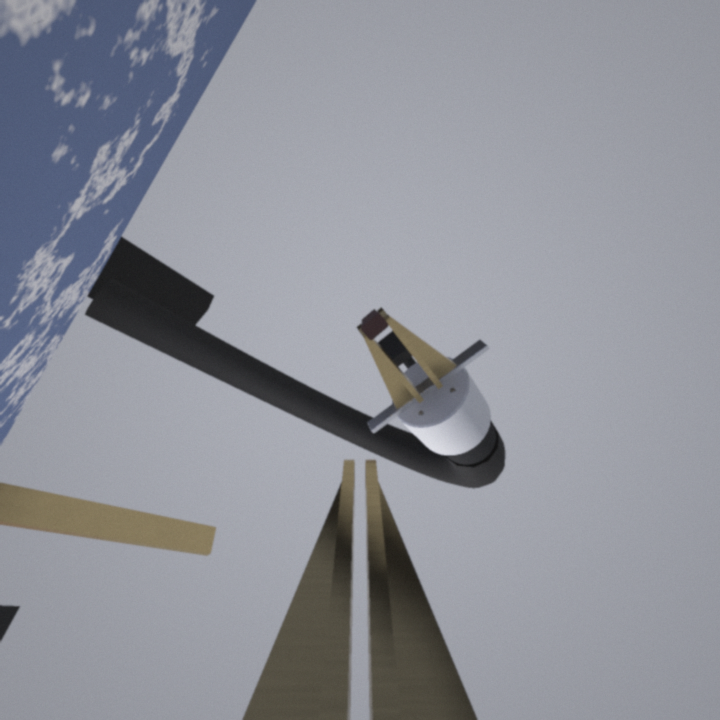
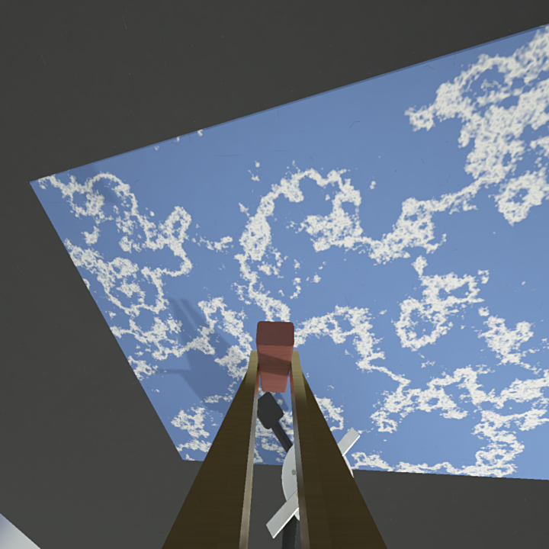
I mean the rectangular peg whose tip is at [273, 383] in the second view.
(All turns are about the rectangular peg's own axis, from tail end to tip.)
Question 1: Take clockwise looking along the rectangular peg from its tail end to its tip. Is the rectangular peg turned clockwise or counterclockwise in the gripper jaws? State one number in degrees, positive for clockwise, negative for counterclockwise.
+2
